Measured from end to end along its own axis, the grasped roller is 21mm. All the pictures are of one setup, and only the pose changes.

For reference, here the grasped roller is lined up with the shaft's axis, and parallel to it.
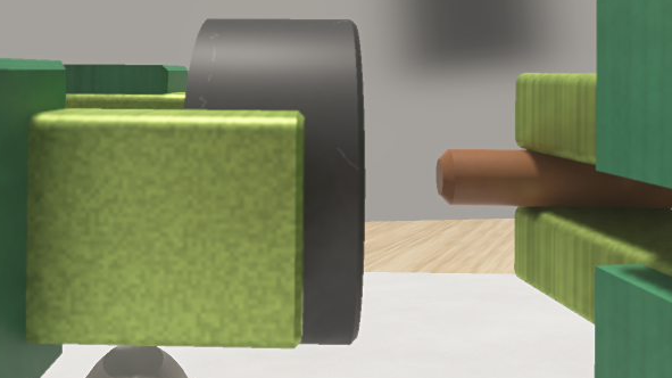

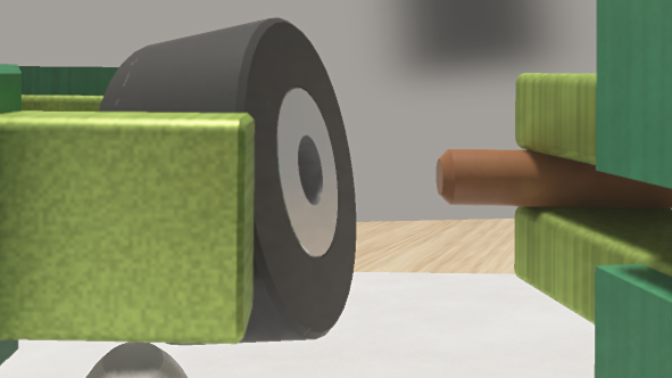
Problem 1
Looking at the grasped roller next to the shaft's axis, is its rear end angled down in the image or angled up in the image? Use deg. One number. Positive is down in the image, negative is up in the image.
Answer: 8
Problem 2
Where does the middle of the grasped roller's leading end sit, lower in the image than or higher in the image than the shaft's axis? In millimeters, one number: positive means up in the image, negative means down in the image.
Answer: 0.7
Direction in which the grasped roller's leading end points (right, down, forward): [0.93, -0.18, -0.33]

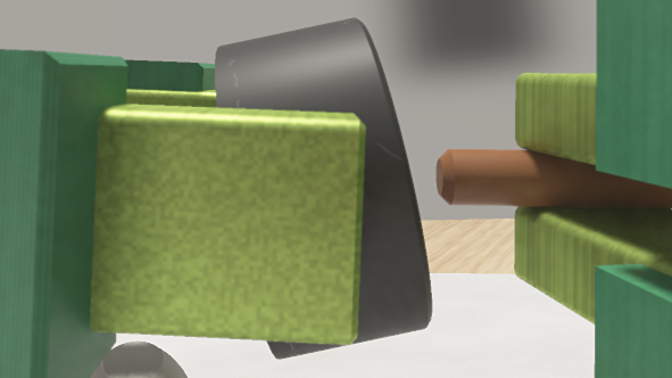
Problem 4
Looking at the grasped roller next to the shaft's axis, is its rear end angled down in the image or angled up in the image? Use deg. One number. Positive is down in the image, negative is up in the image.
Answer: 12
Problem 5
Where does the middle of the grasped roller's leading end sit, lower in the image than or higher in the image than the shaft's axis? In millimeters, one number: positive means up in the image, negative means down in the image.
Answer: 1.4
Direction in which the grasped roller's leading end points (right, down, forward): [0.98, -0.21, 0.00]

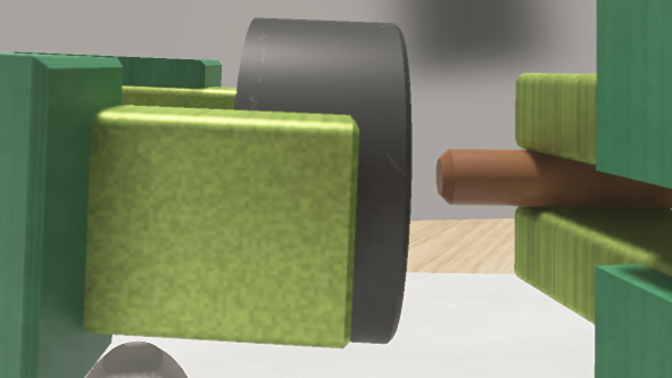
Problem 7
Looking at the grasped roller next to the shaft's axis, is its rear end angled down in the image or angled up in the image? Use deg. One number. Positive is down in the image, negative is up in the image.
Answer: -2
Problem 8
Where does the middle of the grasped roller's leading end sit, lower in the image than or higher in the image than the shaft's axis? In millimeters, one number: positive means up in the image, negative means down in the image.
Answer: -0.2
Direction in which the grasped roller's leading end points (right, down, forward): [1.00, 0.04, -0.04]

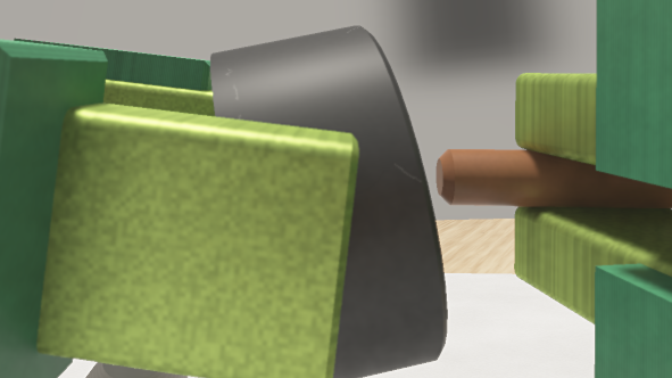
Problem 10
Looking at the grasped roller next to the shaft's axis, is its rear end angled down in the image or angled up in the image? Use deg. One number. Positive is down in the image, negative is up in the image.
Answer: 12
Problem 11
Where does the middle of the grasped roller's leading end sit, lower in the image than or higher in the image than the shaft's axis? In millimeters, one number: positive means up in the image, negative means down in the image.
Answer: -1.2
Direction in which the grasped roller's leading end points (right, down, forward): [0.98, -0.19, 0.07]

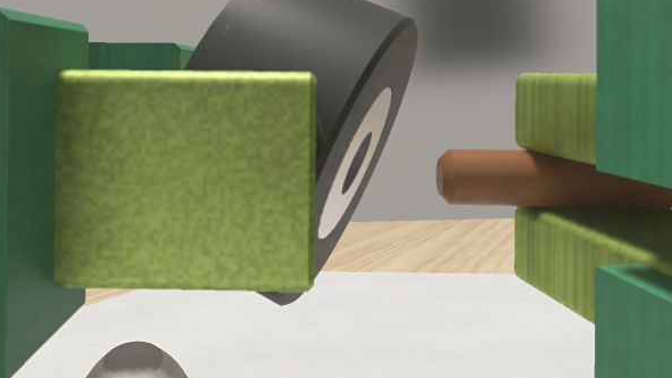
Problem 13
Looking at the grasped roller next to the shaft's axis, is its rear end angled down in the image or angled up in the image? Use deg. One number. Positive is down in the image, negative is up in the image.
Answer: -24
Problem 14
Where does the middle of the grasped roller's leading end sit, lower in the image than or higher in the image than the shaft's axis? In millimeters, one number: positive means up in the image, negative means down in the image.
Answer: 1.8
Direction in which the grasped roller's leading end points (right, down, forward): [0.88, 0.38, -0.29]
